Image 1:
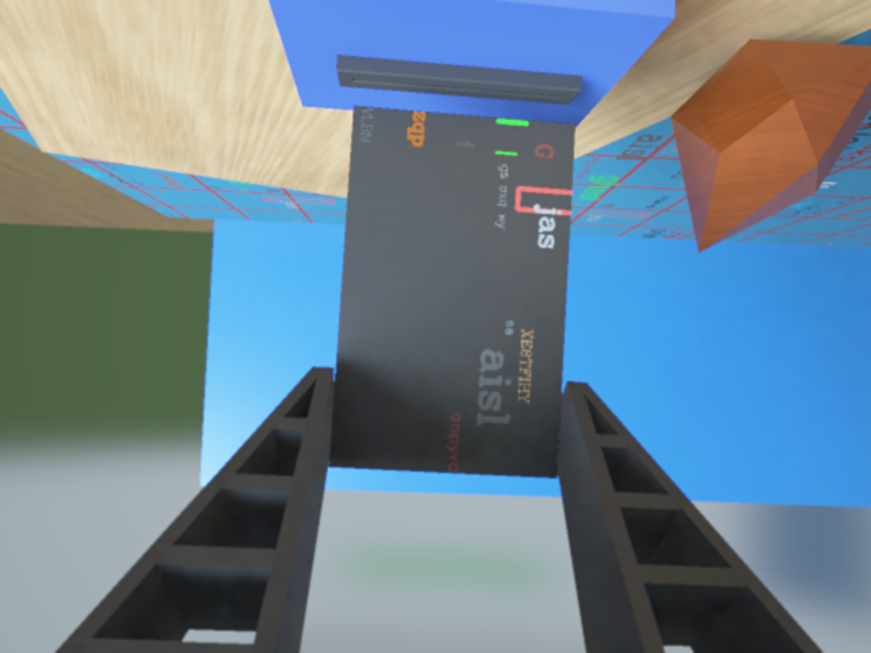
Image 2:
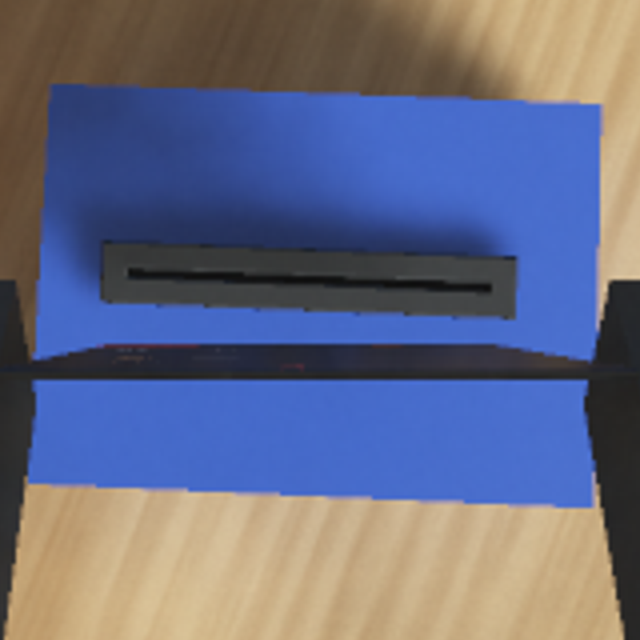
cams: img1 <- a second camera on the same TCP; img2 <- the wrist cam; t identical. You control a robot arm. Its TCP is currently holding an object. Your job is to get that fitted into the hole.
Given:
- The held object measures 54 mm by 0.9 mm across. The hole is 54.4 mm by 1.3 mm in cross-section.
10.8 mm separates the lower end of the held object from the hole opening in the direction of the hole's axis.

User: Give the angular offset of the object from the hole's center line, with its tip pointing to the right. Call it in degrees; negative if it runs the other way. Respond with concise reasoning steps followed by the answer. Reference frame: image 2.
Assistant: Tip at (301, 346)
50 mm back along its center line: (307, 359)
If it were straight, that would be at (297, 359)
The difference has a component of 10.4 px to the right
At about 9.29 px/mm, that's 10.4 / 9.29 = 1.1 mm
Its back end leans asin(1.1 / 50) = 1° that way, so its tip points to the left
=> -1
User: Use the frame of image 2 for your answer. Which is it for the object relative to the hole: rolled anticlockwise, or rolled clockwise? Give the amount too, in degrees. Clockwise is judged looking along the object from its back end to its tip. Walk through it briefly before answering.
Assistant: Across its tip, its midline runs from (120, 346) to (481, 346)
Matched to the hole, that would run from (120, 339) to (481, 354)
So it's rolled about 2° anticlockwise
=> anticlockwise, 2°
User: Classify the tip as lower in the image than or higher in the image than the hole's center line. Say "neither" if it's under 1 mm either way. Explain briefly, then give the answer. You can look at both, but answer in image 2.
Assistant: Tip at (301, 346), hole at (308, 279)
Gap along the axis ≈ 10.8 mm
Pushed straight in, it lands at (301, 344)
Its miss has a component of 65.2 px toward the bottom of the picture
Scale that way ≈ 6.73 px/mm
Offset = 65.2 / 6.73 = 9.7 mm
=> lower
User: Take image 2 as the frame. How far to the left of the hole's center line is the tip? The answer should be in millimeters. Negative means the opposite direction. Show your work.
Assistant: Tip at (301, 346), hole at (308, 279)
Gap along the axis ≈ 10.8 mm
Pushed straight in, it lands at (301, 344)
Its miss has a component of 6.8 px to the left
Scale that way ≈ 6.7 px/mm
Offset = 6.8 / 6.7 = 1.0 mm
=> 1.0
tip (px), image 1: (465, 115)
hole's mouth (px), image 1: (459, 89)
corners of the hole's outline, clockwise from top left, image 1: (357, 79), (557, 96), (556, 98), (357, 81)
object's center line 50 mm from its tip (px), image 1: (453, 321)
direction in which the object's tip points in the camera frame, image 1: [0.06, -1.00, 0.04]
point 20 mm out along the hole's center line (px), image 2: (307, 277)
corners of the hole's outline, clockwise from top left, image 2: (134, 268), (483, 282), (483, 290), (134, 277)
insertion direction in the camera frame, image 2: [0.02, 0.10, 0.99]
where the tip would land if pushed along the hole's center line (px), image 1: (467, 71)
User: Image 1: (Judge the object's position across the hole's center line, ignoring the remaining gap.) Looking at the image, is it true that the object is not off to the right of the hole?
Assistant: No
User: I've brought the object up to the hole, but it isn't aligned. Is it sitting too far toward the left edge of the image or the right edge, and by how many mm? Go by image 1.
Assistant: The right edge, 1.9 mm
